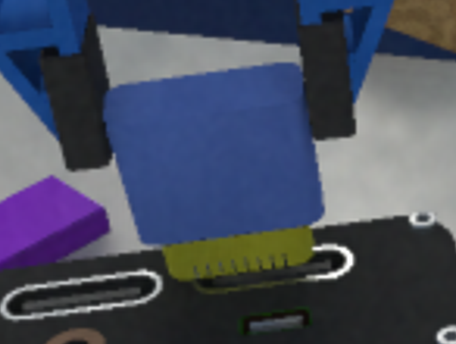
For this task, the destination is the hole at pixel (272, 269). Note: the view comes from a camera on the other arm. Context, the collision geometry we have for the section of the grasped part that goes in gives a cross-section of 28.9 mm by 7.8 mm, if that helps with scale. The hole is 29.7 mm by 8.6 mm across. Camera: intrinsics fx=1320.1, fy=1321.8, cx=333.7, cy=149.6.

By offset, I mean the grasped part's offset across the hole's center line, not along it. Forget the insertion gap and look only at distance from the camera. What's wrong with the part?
Too far from the camera.
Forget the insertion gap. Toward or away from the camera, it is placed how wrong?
Too far away from the camera
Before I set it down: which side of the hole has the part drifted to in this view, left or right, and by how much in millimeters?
Left, 5.5 millimeters
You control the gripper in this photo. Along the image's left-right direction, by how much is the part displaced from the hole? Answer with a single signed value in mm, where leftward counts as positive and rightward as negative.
+5.5 mm
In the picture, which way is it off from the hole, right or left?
left
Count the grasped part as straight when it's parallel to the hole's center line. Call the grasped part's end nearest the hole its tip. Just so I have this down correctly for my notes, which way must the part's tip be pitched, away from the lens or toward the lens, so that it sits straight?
Toward
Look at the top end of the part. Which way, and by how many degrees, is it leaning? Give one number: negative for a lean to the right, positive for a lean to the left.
+2°
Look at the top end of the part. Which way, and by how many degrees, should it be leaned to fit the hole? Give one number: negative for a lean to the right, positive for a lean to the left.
-2°
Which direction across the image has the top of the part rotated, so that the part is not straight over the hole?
Left
